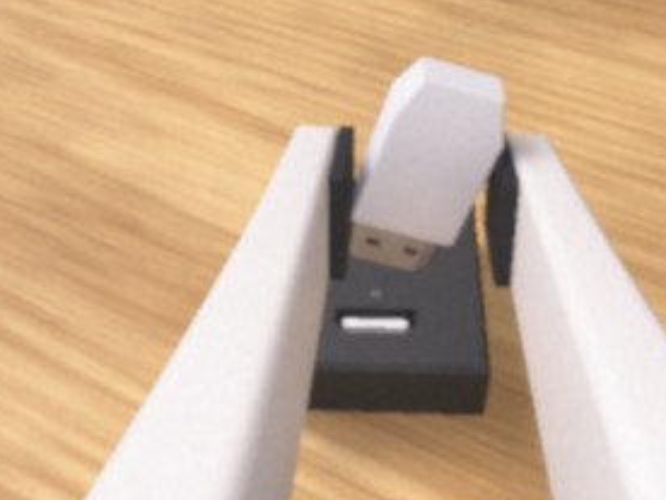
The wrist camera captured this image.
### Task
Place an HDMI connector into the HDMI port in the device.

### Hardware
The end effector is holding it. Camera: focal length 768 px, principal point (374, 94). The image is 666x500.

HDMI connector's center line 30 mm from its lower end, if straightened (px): (386, 112)
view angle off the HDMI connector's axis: 47 degrees
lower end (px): (383, 254)
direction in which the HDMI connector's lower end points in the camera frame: [-0.30, 0.79, 0.54]
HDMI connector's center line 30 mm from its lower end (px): (449, 110)
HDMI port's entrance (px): (375, 320)

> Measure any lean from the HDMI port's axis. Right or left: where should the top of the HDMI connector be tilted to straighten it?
left
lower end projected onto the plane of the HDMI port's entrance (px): (382, 323)

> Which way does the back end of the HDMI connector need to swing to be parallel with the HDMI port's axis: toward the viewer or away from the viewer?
toward

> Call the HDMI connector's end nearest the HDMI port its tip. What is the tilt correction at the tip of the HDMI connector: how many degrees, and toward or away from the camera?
5° away from the camera
